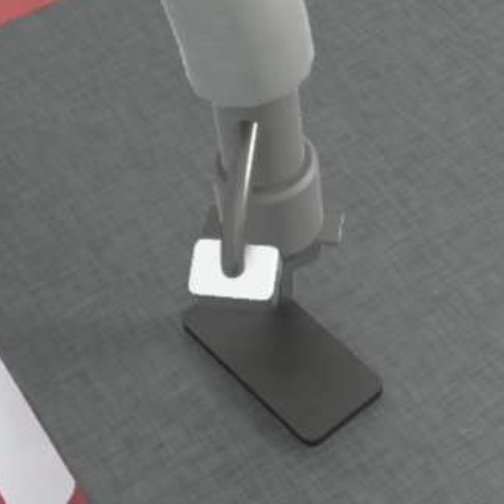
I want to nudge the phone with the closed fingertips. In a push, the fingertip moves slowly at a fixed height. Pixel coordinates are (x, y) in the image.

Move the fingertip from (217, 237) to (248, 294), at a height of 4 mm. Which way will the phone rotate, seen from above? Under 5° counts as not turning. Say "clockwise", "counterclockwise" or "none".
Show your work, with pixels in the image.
In the image, it goes mostly down.
The center of mass is at (280, 353).
The push's line passes through the center of mass.
Pushing down, through the center of mass, slides it with almost no turn.
Answer: none
